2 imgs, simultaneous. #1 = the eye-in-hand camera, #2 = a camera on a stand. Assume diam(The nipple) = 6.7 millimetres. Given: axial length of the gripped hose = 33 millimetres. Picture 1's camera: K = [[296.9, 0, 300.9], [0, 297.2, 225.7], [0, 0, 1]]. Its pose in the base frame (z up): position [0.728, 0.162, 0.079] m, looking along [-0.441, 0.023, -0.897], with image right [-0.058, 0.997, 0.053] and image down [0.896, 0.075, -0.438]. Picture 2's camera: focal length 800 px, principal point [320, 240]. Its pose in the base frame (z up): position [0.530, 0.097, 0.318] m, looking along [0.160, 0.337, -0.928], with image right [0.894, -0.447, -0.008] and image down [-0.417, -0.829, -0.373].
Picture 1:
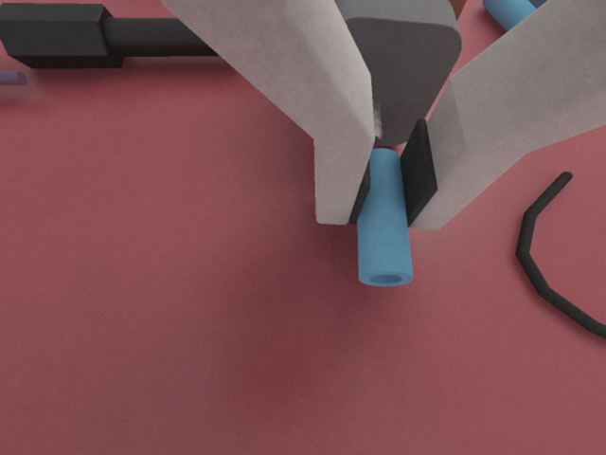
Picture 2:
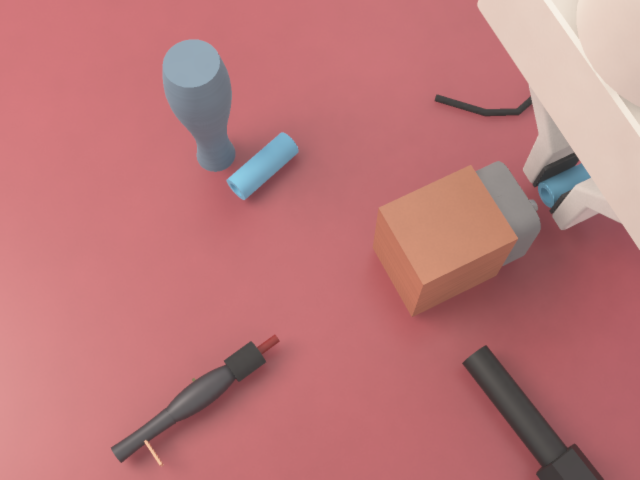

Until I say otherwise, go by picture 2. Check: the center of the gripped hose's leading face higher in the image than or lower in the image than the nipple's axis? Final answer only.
higher
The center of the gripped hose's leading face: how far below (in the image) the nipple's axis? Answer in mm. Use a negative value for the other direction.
-1
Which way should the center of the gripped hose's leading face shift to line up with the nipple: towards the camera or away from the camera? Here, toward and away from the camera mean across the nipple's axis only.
towards
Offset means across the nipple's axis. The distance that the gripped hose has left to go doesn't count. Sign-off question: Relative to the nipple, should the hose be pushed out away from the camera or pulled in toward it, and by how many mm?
In toward the camera, 1 mm
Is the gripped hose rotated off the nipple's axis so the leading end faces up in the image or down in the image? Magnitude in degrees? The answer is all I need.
0 deg
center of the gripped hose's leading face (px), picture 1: [377, 162]
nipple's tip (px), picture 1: [370, 141]
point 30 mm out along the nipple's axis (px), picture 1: [376, 240]
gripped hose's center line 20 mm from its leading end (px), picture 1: [382, 228]
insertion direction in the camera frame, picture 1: [0.06, -0.90, 0.44]
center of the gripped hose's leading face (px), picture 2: [545, 195]
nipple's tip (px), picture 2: [534, 204]
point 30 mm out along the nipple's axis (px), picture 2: [595, 175]
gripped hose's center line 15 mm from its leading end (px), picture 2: [576, 180]
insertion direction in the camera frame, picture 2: [-0.89, 0.42, -0.16]
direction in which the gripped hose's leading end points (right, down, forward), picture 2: [-0.89, 0.42, -0.16]
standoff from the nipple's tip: 7 mm
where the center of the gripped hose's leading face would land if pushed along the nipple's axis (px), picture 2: [532, 202]
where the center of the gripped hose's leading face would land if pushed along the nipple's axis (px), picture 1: [376, 142]
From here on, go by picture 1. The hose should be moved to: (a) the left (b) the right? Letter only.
a
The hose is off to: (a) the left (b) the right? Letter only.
b
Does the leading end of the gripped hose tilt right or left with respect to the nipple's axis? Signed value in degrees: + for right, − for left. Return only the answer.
0
